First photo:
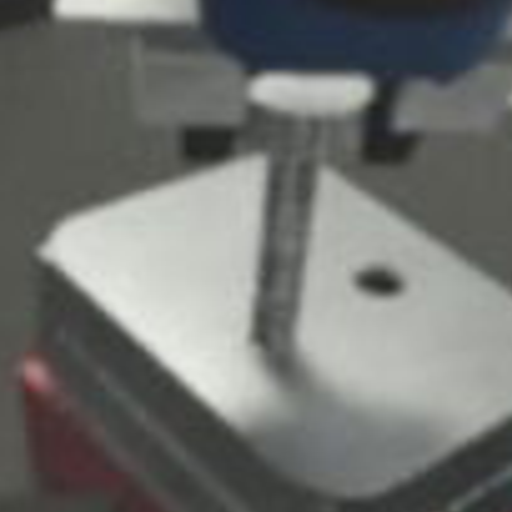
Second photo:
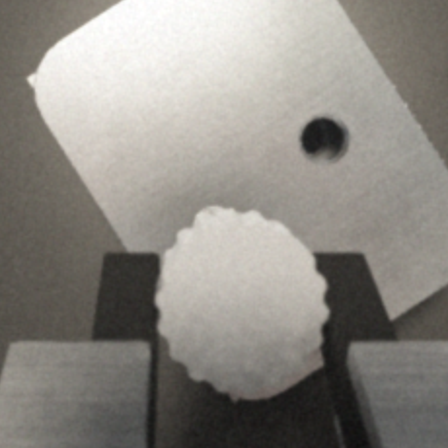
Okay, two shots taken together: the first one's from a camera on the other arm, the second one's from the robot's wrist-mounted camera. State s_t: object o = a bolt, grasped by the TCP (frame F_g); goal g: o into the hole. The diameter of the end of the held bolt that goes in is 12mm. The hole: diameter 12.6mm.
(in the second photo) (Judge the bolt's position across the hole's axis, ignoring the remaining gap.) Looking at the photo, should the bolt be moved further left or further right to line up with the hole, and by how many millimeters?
Further right, 31.5 mm
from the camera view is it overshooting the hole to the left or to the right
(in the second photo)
to the left
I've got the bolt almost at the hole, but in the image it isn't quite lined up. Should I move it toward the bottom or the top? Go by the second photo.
top
